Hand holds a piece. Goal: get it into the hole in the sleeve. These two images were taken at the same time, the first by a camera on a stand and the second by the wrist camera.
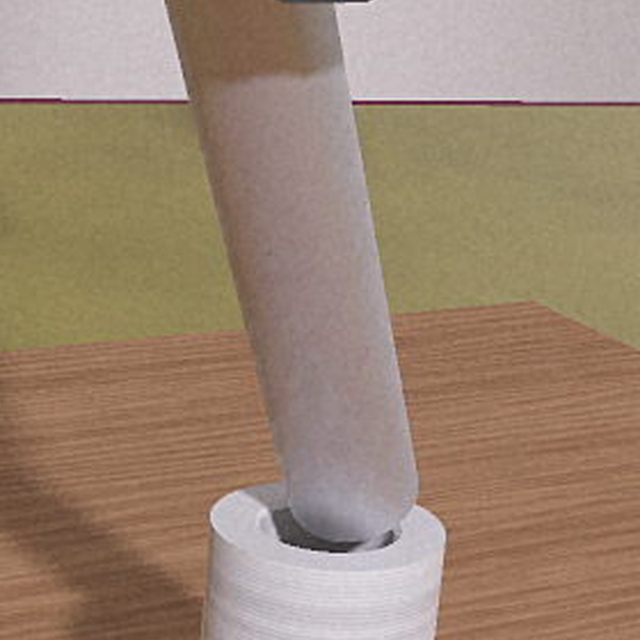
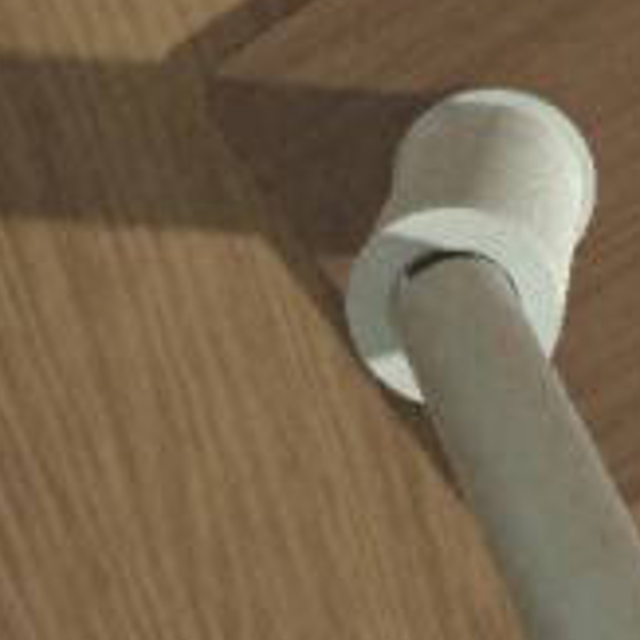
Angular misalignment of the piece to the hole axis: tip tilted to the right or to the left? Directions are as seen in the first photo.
right

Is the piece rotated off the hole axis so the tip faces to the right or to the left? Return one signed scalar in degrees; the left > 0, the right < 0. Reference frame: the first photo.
-11

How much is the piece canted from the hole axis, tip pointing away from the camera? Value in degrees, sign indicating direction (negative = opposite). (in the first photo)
31

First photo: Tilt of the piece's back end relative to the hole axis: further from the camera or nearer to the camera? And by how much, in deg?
nearer, 31°

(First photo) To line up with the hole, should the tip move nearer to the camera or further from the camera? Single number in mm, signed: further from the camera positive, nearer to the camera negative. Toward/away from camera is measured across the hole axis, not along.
-0.6

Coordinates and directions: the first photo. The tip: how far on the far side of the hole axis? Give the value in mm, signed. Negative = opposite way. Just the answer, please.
0.6
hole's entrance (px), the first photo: [327, 524]
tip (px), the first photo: [352, 489]
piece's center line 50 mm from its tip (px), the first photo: [280, 145]
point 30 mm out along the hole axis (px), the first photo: [353, 253]
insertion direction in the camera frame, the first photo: [-0.08, 0.95, 0.31]
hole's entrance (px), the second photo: [454, 310]
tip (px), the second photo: [450, 304]
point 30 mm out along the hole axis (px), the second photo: [415, 427]
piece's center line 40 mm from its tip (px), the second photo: [579, 577]
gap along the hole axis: 4.0 mm
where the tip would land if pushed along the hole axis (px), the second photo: [455, 291]
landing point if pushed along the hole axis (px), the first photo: [349, 523]
